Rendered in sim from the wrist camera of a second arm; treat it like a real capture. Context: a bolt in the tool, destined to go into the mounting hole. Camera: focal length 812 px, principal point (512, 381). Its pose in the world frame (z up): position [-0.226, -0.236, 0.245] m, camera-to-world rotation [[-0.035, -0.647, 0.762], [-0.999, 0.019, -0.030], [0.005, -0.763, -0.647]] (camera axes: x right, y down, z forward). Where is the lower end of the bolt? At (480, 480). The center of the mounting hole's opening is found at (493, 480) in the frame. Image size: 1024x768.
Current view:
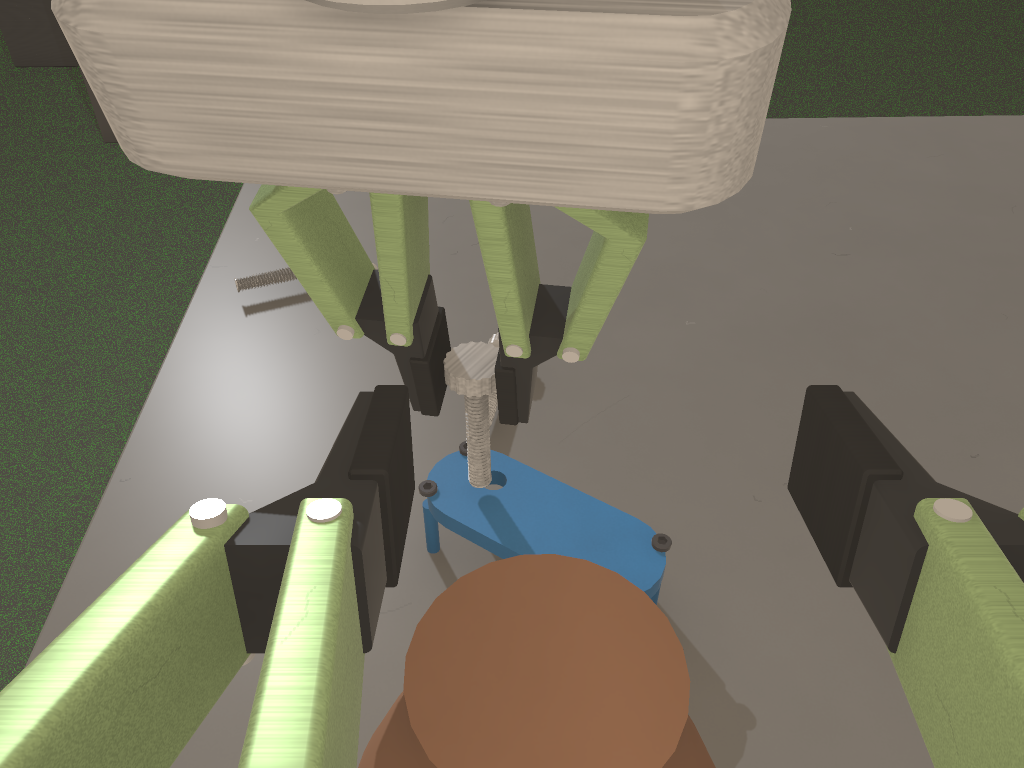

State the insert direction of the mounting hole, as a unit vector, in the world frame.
[0.00, 0.00, -1.00]

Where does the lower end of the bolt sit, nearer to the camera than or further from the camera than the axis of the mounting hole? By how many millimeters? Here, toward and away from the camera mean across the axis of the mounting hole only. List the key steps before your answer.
Bottom at (480, 480), mounting hole at (493, 480)
Gap along the axis ≈ 4.9 mm
Pushed straight in, it lands at (480, 489)
Its miss has a component of 9.2 px nearer to the camera
Scale that way ≈ 2.11 px/mm
Offset = 9.2 / 2.11 = 4.4 mm
=> nearer, 4.4 mm

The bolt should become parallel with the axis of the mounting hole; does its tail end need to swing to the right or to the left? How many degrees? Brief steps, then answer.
Bottom at (480, 480)
50 mm back along its center line: (475, 367)
If it were straight, that would be at (476, 368)
The difference has a component of 1.5 px to the left
At about 3.26 px/mm, that's 1.5 / 3.26 = 0.5 mm
Its tail end leans asin(0.5 / 50) = 1° that way, so its bottom points to the right
=> right, 1°

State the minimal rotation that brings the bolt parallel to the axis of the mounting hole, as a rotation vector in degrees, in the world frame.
[1, -1, 0]

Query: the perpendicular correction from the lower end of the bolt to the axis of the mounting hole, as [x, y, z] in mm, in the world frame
[4.4, -4.7, 0.0]

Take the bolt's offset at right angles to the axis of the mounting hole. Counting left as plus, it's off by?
4.8 mm
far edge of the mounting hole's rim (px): (493, 470)
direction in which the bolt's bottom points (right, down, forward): [0.00, 0.77, 0.64]
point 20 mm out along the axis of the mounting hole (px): (493, 439)
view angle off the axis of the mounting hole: 43°
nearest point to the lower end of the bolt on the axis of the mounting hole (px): (493, 470)
